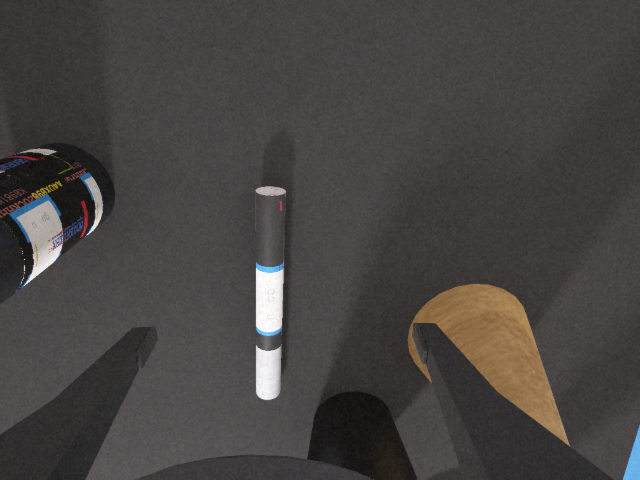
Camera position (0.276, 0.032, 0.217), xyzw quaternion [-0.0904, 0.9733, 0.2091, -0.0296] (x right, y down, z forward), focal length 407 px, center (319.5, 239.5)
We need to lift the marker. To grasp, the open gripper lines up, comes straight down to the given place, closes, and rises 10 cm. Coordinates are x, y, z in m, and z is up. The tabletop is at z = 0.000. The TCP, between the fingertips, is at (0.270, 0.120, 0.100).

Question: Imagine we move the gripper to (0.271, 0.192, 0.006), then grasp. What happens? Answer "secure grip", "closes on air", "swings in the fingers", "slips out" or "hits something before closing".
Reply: secure grip
